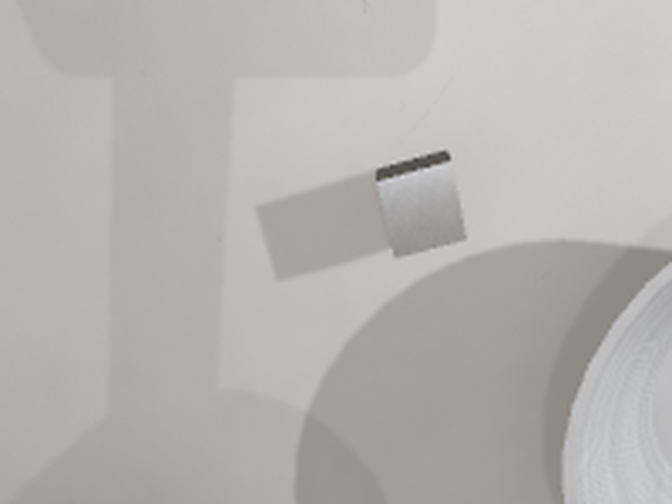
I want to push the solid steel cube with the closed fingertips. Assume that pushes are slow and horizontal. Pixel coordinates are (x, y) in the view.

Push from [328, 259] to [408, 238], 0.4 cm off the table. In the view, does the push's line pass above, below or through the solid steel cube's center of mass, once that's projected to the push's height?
Below it

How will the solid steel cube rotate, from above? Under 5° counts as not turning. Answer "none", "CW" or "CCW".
CCW
